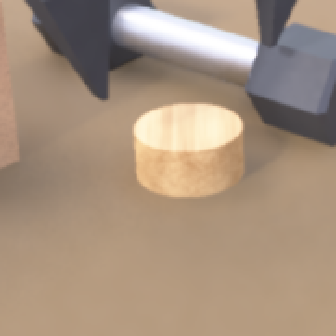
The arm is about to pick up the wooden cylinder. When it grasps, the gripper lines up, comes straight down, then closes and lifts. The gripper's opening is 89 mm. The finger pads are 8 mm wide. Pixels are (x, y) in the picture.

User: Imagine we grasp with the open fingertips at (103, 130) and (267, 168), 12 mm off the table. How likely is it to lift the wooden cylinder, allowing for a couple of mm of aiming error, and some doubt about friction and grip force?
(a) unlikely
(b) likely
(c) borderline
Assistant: b
